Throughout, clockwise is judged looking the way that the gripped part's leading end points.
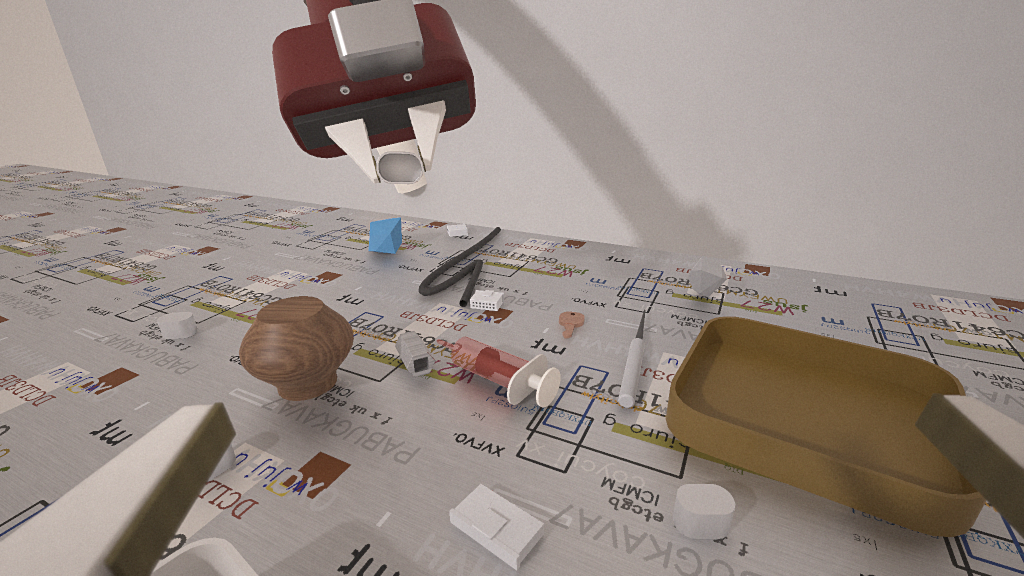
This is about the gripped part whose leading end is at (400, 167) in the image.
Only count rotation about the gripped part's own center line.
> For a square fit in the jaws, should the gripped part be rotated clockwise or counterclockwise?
Clockwise
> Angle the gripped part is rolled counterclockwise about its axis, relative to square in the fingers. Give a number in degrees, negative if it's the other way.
15
